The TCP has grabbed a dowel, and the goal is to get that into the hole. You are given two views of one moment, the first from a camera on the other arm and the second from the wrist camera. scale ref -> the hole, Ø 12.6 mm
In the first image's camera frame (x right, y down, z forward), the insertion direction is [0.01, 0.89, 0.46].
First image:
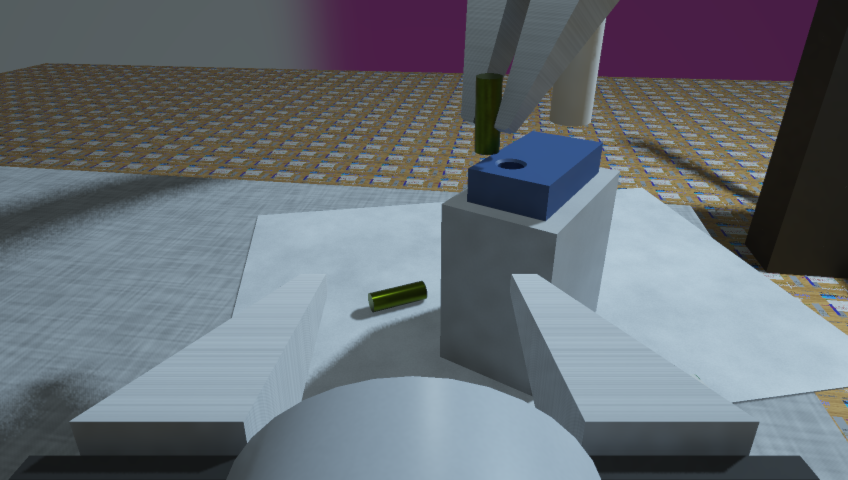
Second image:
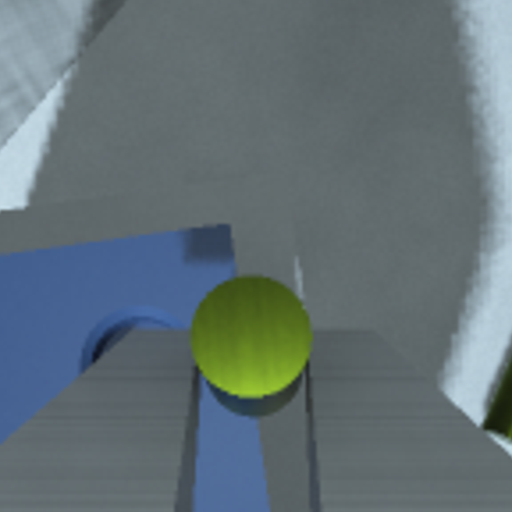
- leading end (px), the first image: (486, 150)
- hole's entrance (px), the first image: (510, 163)
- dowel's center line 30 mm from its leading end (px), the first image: (488, 88)
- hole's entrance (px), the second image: (139, 365)
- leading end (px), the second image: (254, 367)
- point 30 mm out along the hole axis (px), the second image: (117, 349)
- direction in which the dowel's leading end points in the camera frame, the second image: [0.00, 0.18, 0.98]
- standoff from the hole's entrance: 3 mm
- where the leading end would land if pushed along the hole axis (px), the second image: (254, 369)
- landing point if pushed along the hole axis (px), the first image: (486, 157)

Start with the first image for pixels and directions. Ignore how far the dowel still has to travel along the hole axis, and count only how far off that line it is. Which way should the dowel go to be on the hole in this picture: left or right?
right

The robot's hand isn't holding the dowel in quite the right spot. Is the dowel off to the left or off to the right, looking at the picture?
It's off to the left.

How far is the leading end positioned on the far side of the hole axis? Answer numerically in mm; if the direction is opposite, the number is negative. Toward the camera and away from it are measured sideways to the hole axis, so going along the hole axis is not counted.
9

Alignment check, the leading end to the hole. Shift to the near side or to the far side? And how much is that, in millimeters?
near side, 9 mm

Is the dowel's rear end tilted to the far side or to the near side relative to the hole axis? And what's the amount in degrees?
near side, 2.1°

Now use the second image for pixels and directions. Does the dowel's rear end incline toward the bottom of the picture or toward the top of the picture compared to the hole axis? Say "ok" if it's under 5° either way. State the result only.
ok

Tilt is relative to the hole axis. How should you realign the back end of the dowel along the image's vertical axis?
Tilt it down
